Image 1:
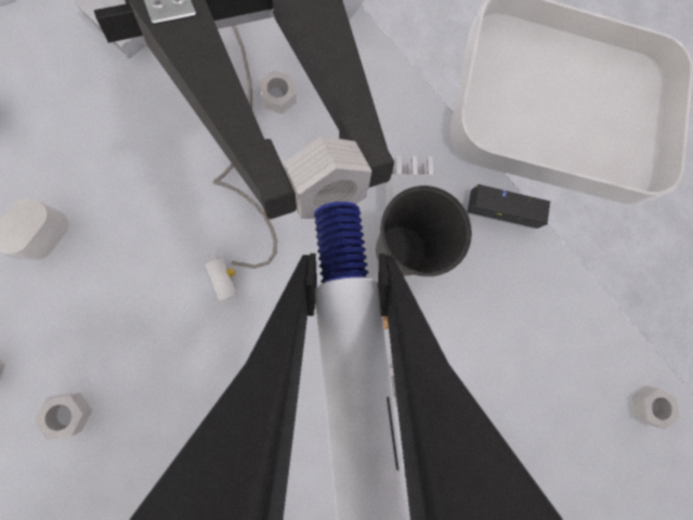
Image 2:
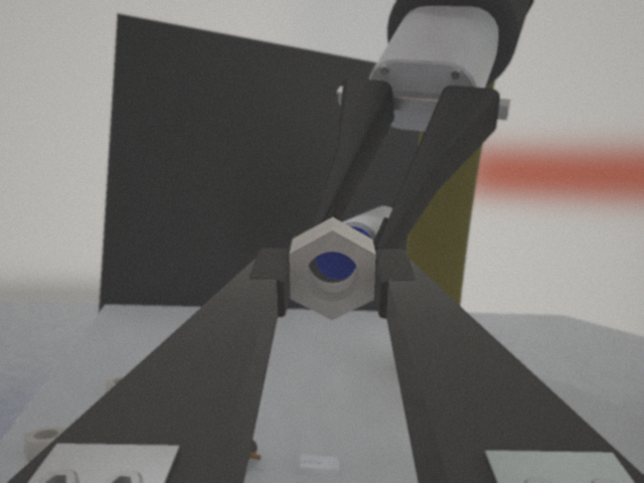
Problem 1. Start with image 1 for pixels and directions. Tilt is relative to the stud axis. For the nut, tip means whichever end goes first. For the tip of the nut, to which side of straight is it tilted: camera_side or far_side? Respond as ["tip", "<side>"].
["tip", "camera_side"]
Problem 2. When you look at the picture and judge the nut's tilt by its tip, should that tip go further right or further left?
The tip should go further left.
